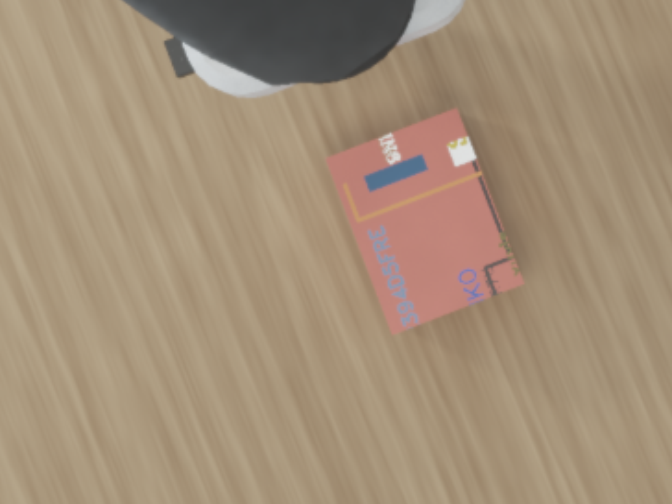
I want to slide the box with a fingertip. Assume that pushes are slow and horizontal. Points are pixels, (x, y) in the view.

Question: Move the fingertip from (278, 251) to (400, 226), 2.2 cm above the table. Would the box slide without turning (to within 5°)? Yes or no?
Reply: Yes
